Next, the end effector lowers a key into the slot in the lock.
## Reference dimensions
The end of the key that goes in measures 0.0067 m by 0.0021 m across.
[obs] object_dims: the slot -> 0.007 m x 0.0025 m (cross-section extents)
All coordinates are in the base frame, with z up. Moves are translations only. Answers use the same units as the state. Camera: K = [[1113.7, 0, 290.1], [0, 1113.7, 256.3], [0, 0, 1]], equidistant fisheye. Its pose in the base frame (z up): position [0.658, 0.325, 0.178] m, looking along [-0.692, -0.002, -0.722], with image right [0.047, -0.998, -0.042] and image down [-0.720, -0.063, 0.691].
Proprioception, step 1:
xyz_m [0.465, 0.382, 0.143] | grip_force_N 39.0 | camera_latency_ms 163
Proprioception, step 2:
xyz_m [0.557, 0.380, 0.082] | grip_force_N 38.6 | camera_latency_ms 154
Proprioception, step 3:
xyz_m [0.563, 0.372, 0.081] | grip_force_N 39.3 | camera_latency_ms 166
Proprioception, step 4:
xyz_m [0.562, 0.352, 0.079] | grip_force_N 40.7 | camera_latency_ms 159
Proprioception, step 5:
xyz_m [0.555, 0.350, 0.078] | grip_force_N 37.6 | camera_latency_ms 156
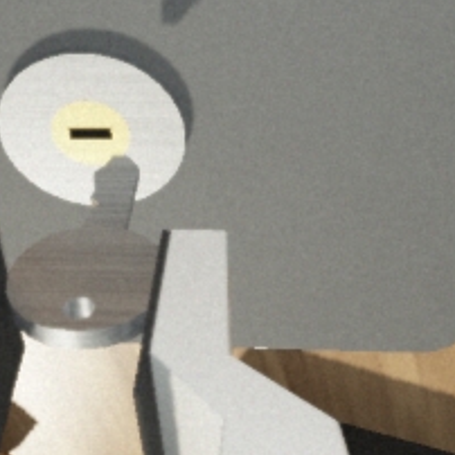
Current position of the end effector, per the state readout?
[0.555, 0.350, 0.078]
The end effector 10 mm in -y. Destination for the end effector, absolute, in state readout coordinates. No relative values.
[0.555, 0.340, 0.078]
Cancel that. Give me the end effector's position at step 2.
[0.557, 0.380, 0.082]
